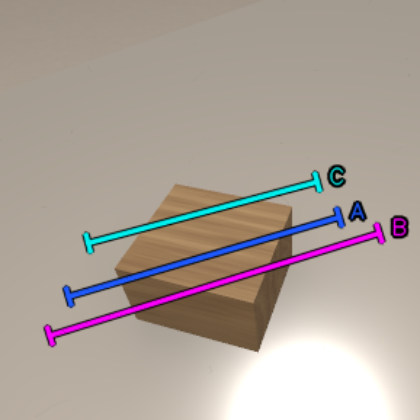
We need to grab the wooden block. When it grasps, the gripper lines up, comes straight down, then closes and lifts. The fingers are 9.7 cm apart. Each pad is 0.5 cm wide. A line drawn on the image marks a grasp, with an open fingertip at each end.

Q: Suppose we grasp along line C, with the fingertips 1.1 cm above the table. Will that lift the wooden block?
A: No
